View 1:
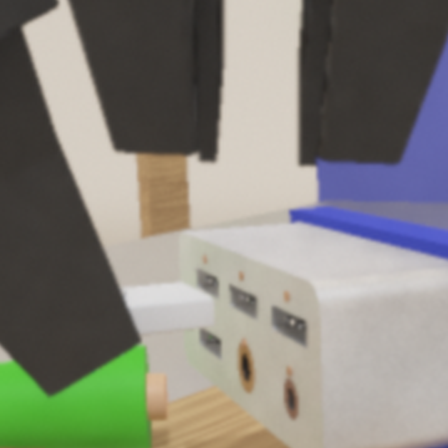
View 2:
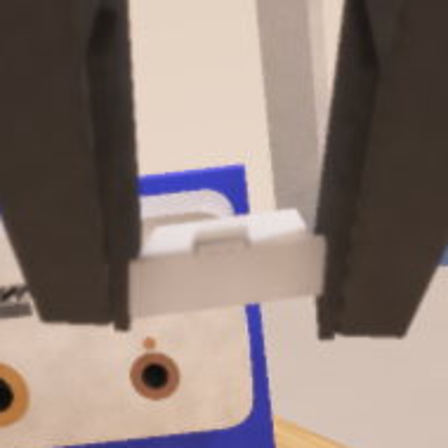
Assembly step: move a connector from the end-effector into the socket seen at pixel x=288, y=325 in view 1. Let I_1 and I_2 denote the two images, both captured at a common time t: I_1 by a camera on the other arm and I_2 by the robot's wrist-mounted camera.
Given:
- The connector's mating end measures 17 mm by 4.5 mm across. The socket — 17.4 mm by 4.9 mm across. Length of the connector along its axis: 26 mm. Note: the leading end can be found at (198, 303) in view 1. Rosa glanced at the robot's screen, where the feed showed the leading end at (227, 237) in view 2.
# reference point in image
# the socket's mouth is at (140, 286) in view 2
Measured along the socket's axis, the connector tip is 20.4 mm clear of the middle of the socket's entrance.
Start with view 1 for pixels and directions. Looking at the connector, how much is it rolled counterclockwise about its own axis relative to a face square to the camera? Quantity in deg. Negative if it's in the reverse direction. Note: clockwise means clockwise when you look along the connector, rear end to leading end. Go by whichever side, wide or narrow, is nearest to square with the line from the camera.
-11
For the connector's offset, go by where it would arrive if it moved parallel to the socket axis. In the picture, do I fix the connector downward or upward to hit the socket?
Fix it downward in the picture.
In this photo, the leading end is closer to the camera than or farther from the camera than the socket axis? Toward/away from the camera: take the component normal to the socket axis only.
Closer
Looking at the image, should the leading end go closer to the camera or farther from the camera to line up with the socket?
Farther
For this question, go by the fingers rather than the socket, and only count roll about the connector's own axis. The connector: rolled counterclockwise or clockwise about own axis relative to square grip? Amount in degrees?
Counterclockwise, 10°
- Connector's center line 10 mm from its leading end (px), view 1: (135, 310)
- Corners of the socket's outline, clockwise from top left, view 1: (271, 303), (307, 321), (307, 349), (272, 329)
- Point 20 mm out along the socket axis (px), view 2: (123, 320)
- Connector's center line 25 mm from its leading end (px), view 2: (226, 278)
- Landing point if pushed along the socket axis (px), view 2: (228, 215)
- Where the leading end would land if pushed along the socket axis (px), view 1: (318, 290)
